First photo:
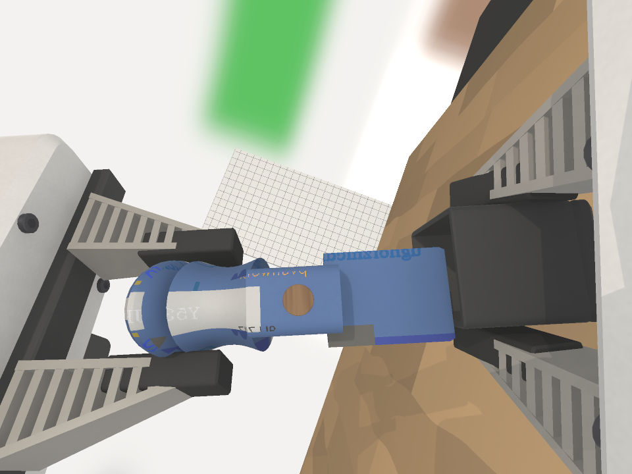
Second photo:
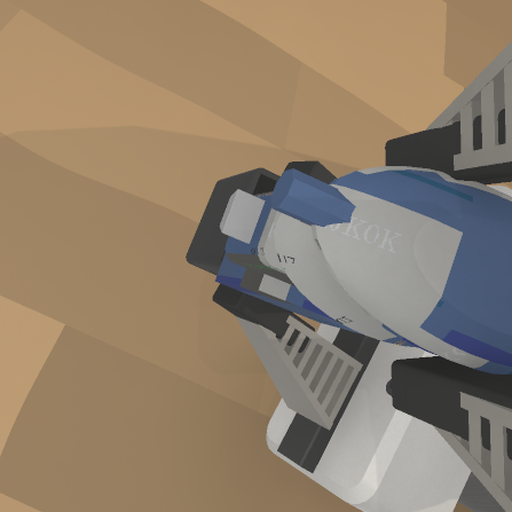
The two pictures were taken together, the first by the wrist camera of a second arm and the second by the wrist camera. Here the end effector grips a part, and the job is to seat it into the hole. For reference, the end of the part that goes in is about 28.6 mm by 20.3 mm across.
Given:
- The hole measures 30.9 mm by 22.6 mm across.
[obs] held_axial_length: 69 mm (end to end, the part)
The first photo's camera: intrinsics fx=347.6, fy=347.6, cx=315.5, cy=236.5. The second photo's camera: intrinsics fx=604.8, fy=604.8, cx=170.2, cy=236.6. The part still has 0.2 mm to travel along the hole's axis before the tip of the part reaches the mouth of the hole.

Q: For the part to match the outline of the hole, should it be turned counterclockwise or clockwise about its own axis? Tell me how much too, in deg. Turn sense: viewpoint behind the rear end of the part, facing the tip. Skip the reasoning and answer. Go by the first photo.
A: 2 degrees clockwise
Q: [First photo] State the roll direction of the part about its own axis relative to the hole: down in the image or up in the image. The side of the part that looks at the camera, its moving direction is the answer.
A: up
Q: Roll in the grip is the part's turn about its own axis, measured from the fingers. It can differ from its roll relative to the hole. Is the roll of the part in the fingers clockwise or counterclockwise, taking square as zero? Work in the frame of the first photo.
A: clockwise
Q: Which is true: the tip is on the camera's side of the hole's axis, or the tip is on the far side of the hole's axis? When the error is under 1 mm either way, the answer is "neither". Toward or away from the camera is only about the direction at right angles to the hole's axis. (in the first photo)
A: far side
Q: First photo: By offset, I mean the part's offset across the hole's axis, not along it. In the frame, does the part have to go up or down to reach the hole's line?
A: It has to go up in the frame.
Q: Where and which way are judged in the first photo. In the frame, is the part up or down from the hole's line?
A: It's down from the line in the frame.
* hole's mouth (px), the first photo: [432, 270]
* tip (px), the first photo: [431, 294]
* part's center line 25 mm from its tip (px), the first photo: [334, 299]
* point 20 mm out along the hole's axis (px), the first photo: [353, 275]
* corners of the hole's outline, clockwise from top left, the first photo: [412, 236], [448, 213], [461, 321], [420, 313]
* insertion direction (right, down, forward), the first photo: [1.00, -0.06, -0.01]
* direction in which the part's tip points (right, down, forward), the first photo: [1.00, -0.06, -0.01]
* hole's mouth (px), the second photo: [298, 243]
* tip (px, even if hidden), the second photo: [280, 261]
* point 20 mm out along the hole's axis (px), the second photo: [341, 243]
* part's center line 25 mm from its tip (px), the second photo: [334, 266]
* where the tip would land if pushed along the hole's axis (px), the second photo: [280, 261]
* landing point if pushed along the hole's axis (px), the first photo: [431, 294]
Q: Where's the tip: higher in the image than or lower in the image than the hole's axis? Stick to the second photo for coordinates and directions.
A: lower
